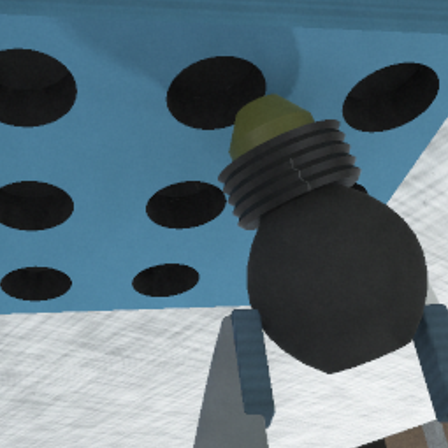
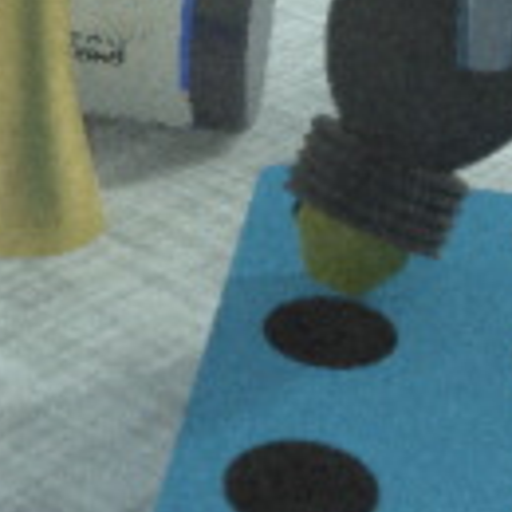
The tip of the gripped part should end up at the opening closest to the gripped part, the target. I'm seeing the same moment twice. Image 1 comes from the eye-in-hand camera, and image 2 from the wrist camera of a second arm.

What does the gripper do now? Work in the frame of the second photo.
Swing the gripped part's tail end 18° to the left and 20° nearer to the camera, pivoting on its leading end. Move the gripped part 8.7 mm nearer to the camera. Then guide it straight in.
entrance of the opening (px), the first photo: [216, 95]
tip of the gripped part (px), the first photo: [257, 106]
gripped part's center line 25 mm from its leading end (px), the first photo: [303, 208]
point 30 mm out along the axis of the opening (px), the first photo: [237, 205]
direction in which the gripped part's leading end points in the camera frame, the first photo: [-0.38, -0.92, 0.10]
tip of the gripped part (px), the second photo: [332, 283]
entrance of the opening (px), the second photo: [330, 331]
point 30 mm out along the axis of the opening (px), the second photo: [349, 161]
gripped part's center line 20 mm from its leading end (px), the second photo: [384, 172]
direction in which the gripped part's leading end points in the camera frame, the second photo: [-0.41, 0.86, 0.31]
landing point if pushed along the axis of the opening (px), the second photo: [330, 304]
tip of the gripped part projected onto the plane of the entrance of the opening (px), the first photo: [254, 93]
